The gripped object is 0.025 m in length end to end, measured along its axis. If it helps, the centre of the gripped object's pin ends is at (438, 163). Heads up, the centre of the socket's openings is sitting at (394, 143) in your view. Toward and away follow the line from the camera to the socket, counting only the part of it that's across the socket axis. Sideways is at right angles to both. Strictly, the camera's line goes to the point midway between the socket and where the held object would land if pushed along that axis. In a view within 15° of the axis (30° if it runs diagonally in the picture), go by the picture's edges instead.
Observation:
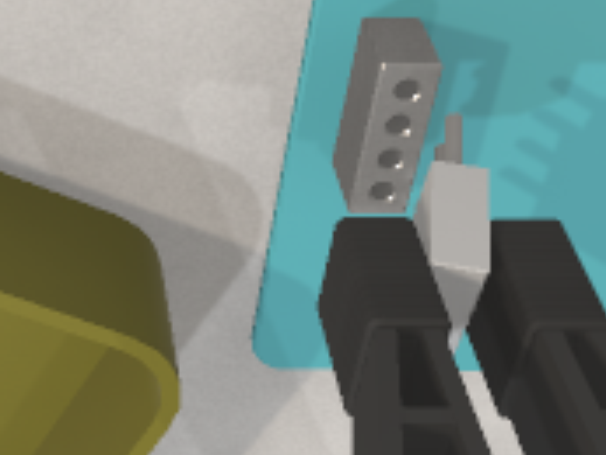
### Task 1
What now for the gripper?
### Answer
Swing the gripped object's rear end 16 degrees to the right and 3 degrees nearer to the camera, pivoting on its leading end. Move the gripped object 0.004 m to the left and 0.002 m nearer to the camera. Then push it straight in.

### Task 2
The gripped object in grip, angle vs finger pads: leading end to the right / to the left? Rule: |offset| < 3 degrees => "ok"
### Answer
right

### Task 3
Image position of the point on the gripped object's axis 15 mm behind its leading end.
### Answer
(436, 257)

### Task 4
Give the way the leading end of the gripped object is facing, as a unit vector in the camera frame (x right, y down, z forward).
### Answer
[0.22, -0.73, 0.64]

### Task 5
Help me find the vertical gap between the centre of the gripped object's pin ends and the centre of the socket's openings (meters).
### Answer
0.004 m

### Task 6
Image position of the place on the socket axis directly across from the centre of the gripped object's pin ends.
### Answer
(402, 163)

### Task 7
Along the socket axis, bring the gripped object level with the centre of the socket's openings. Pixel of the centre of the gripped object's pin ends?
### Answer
(429, 143)
